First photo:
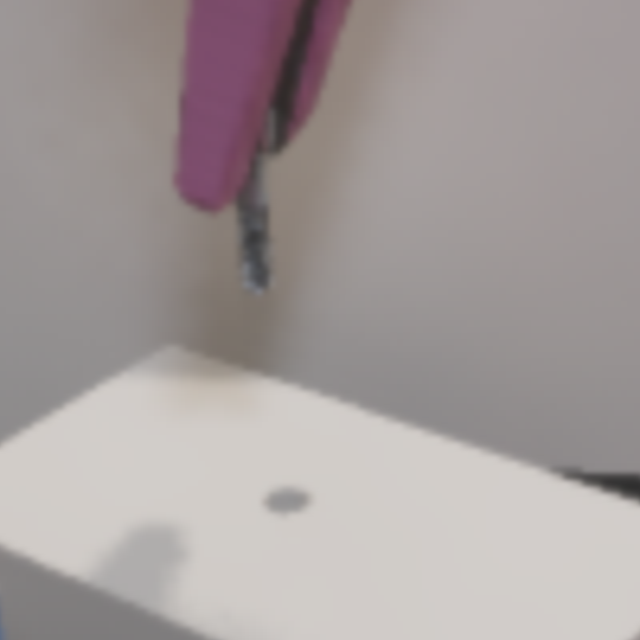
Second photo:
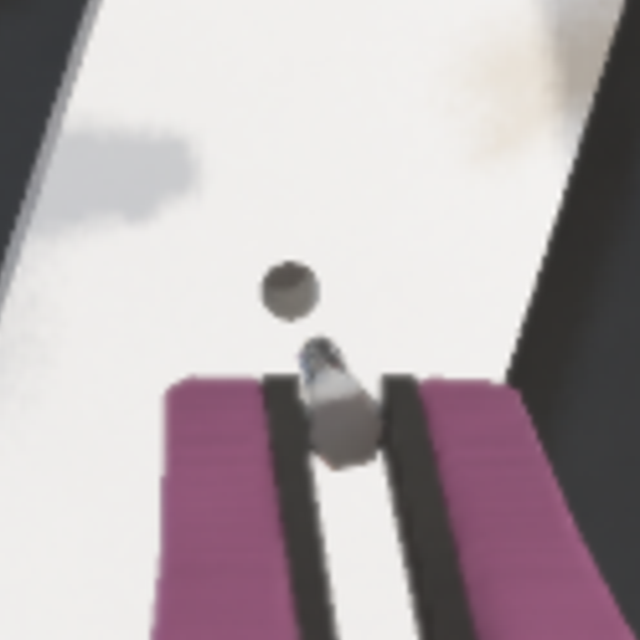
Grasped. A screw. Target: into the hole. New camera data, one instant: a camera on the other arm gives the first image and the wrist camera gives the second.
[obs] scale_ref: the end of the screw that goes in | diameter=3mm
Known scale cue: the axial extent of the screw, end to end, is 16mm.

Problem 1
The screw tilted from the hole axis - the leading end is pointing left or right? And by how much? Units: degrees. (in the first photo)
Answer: 0 degrees
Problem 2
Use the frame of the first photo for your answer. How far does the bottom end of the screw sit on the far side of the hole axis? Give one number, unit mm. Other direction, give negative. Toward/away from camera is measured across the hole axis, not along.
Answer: 1
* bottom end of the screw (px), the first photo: (257, 284)
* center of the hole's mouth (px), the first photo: (286, 500)
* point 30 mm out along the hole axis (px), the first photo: (263, 208)
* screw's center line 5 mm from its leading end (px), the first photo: (253, 233)
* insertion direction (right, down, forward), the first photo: [0.06, 0.90, 0.43]
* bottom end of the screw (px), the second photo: (319, 357)
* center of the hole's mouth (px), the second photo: (290, 291)
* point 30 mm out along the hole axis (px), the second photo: (329, 408)
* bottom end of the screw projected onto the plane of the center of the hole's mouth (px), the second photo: (291, 275)
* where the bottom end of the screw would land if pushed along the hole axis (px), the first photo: (275, 498)
